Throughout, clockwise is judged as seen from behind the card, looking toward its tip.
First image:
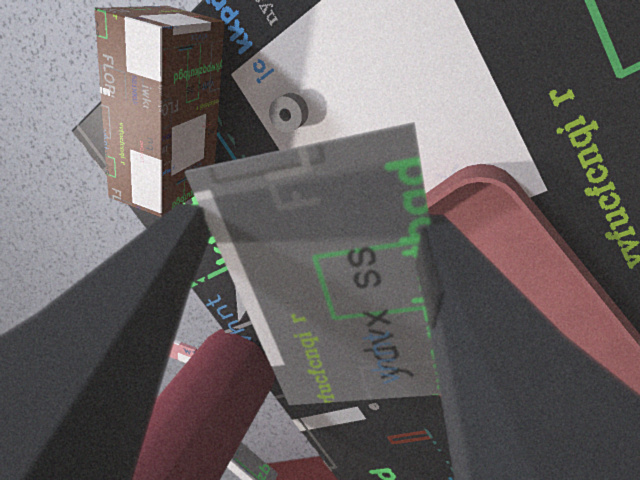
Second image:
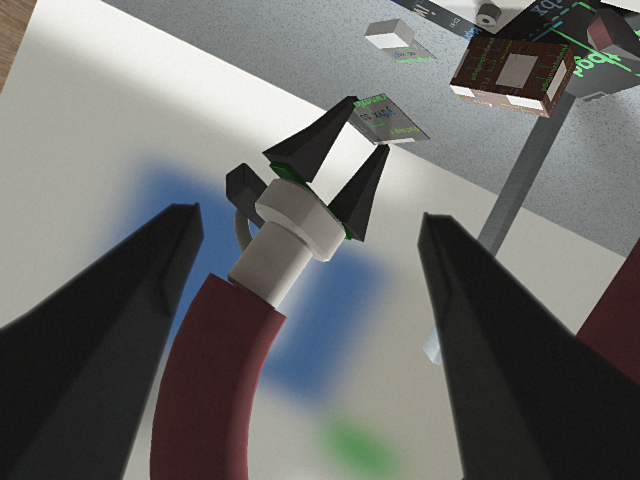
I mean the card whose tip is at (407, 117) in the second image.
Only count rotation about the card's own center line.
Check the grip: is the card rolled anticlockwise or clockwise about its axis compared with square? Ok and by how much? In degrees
clockwise, 6 deg
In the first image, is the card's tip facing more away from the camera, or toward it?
away
